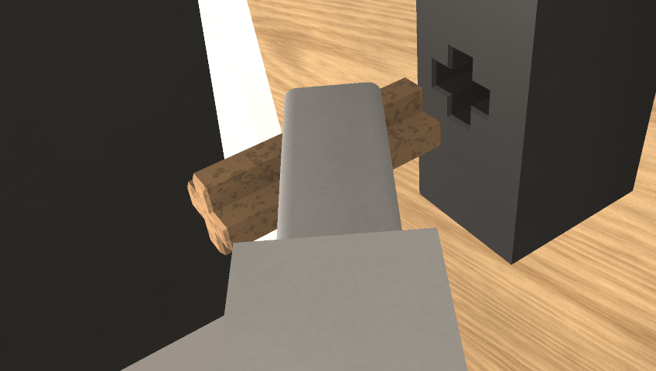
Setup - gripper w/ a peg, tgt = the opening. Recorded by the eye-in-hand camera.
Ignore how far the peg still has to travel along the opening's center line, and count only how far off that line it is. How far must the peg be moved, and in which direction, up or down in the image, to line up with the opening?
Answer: 1.4 mm up

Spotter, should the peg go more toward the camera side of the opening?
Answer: No
